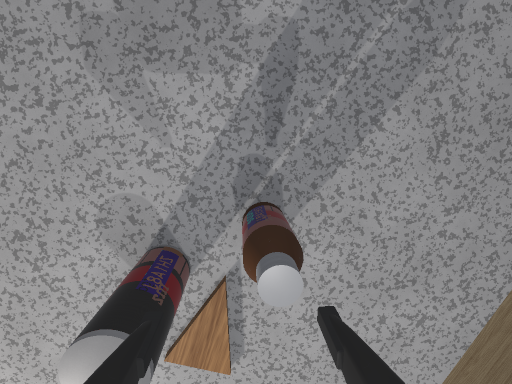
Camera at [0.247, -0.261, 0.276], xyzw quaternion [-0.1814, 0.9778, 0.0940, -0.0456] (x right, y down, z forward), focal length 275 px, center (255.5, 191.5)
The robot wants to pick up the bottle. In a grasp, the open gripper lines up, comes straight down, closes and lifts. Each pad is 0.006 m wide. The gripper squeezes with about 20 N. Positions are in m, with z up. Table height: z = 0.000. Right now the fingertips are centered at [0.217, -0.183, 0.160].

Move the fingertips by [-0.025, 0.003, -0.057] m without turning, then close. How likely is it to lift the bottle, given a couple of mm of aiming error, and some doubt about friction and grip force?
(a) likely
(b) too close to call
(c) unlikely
b

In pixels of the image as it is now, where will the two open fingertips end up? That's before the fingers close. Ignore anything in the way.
[221, 279] and [325, 276]

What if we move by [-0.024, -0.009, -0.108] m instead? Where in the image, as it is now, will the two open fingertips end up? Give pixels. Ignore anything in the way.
[228, 235] and [311, 234]

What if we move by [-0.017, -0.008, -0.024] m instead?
[211, 287] and [338, 284]
